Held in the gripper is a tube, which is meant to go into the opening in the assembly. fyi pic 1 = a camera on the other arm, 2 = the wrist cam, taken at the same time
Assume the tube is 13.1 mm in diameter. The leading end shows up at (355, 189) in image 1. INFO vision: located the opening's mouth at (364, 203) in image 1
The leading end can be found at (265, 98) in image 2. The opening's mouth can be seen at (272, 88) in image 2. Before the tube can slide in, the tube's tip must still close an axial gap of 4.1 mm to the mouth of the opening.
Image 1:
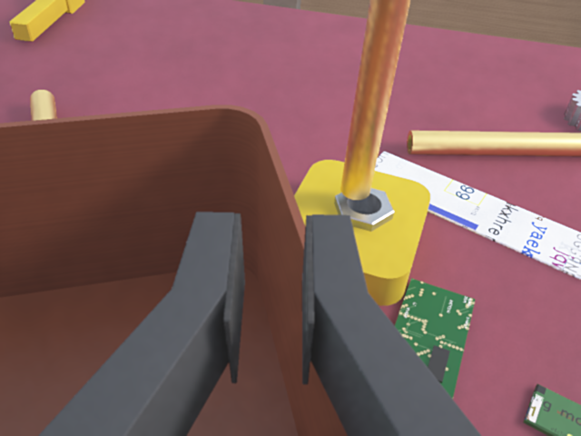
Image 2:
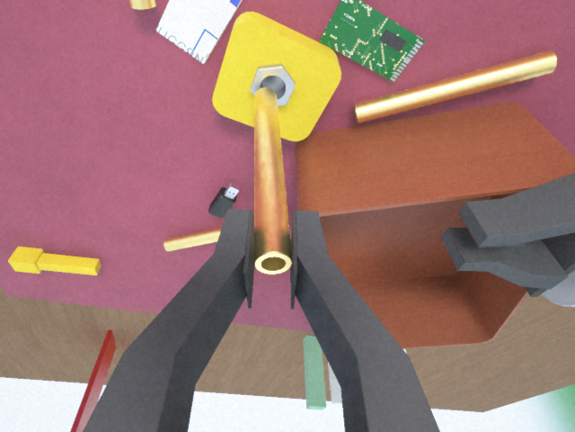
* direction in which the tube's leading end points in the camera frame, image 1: [-0.05, 0.70, 0.72]
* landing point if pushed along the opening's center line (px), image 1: (354, 196)
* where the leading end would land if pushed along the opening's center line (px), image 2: (265, 94)

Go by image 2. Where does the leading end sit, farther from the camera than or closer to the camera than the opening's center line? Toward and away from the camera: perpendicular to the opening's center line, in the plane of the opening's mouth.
farther

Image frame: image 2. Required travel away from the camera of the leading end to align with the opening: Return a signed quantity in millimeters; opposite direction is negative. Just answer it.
-4.3

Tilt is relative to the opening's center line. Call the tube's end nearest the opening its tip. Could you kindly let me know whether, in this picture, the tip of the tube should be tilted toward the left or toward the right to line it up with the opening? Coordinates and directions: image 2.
The tip should be tilted toward the right.

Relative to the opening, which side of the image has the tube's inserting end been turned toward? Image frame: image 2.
Left
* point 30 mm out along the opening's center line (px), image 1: (374, 146)
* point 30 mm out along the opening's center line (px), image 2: (271, 115)
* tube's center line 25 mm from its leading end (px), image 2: (266, 121)
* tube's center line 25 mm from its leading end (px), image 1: (363, 144)
